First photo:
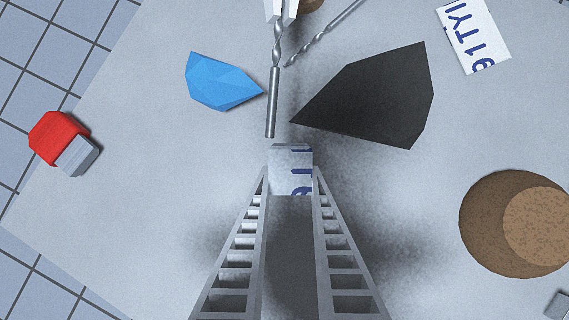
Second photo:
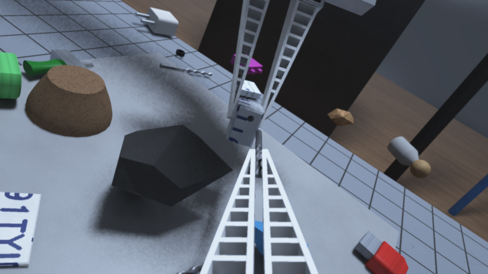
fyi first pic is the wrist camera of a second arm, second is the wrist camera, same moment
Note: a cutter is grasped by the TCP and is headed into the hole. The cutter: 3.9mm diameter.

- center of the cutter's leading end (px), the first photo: [269, 138]
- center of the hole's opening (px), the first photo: [287, 145]
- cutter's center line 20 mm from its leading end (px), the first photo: [273, 89]
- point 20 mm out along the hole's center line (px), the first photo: [287, 94]
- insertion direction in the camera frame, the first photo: [0.00, 1.00, 0.09]
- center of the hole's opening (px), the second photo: [250, 118]
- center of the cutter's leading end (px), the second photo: [258, 132]
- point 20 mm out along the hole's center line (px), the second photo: [252, 129]
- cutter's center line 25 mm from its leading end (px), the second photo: [258, 146]
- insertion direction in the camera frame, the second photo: [-0.03, -0.36, 0.93]
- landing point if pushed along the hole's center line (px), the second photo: [258, 130]
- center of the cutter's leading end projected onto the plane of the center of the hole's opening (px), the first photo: [269, 144]
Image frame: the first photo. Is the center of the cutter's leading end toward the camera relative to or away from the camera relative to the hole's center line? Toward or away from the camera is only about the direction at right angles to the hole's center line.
away
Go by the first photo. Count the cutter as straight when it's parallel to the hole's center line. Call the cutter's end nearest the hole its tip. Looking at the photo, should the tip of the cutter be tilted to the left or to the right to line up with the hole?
To the right.
